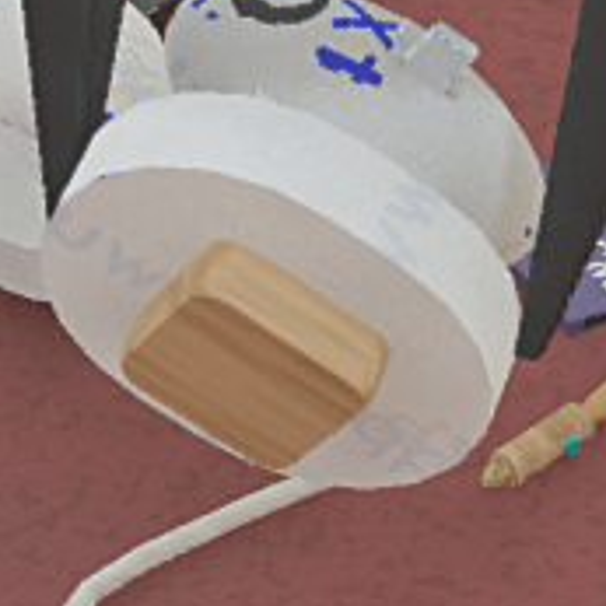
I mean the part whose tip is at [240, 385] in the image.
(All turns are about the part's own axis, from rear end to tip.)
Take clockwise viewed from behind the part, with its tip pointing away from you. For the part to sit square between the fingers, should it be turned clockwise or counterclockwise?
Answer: clockwise

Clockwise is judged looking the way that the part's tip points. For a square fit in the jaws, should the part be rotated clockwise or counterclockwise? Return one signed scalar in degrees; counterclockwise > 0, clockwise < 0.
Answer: -31
